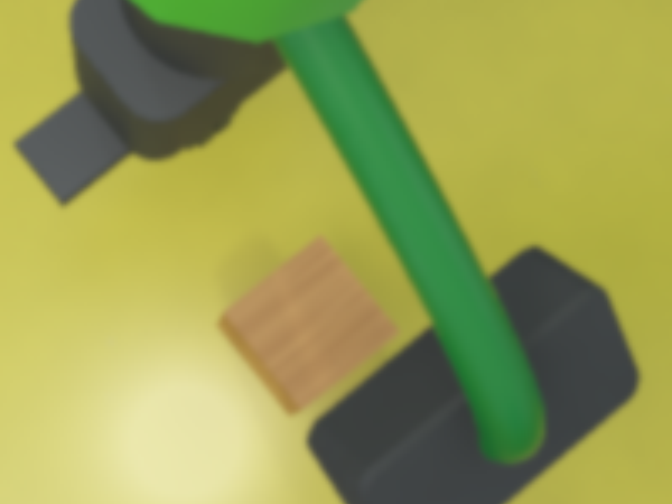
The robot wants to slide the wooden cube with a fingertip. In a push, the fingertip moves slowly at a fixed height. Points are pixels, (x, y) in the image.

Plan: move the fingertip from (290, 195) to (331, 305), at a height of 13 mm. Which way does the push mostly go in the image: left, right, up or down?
down

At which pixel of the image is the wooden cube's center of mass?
(304, 328)

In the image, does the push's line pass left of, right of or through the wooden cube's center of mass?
Right of it

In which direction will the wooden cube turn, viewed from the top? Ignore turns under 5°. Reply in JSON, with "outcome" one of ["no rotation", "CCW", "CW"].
{"outcome": "CW"}
